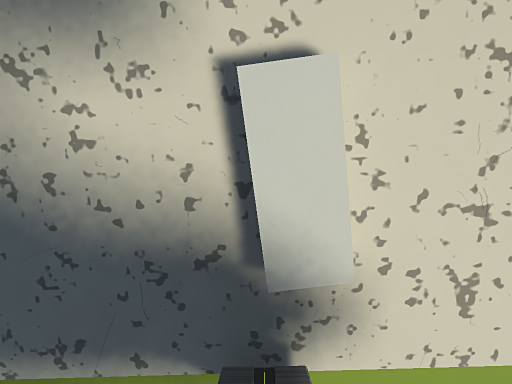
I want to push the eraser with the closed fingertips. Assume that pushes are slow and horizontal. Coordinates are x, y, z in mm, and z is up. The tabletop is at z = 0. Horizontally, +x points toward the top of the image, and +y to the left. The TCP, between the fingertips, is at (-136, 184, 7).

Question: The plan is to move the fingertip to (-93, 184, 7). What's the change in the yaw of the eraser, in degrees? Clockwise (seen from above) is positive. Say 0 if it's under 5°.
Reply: 6

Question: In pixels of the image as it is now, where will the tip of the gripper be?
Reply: (266, 232)

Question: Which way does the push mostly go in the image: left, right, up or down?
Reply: up

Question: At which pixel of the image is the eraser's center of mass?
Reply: (297, 177)

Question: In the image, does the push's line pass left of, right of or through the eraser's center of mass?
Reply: Left of it

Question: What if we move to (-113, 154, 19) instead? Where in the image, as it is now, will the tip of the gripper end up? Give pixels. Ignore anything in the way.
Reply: (404, 337)
